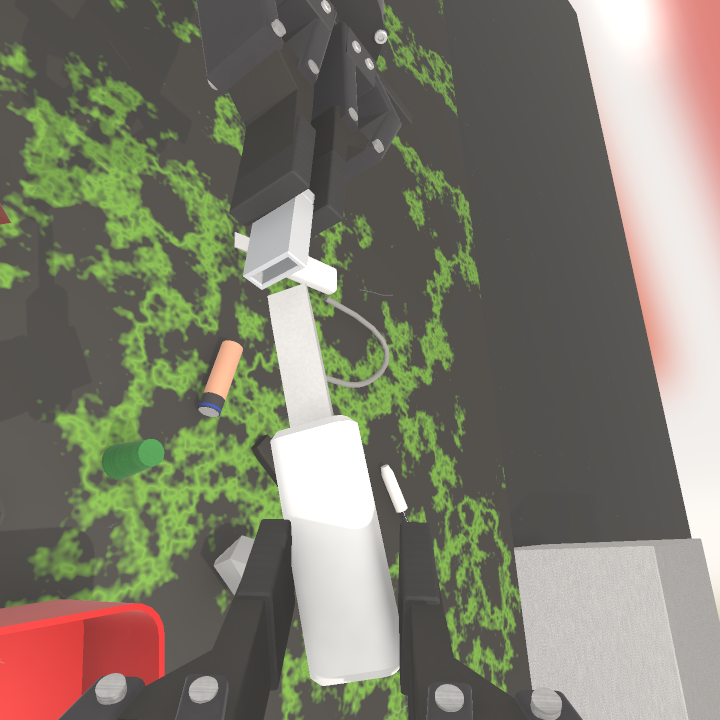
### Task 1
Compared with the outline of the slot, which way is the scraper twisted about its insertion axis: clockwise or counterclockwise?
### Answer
It's twisted clockwise.
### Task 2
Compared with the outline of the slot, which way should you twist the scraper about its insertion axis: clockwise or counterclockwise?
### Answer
Twist it counterclockwise.
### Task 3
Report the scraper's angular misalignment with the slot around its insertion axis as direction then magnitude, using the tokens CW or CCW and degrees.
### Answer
CW 17
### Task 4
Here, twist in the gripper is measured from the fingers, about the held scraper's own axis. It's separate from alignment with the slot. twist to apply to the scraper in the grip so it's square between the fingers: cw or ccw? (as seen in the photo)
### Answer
cw
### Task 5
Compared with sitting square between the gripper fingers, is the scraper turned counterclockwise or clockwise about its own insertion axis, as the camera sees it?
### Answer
Counterclockwise
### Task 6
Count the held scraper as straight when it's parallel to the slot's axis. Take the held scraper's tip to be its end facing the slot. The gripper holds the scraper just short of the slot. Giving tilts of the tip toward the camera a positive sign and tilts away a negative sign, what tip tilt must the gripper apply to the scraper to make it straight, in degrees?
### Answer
-14°
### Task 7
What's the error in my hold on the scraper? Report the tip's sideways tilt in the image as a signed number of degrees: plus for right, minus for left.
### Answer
-17°
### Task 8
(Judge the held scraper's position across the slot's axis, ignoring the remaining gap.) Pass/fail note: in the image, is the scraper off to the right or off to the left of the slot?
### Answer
Off to the right
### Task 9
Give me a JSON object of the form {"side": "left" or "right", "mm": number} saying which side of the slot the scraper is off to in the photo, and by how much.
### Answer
{"side": "right", "mm": 4.0}
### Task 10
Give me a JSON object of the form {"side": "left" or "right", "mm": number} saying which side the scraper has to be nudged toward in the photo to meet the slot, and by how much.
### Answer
{"side": "left", "mm": 4.0}
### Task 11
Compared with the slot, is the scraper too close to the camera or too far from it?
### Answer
Too far
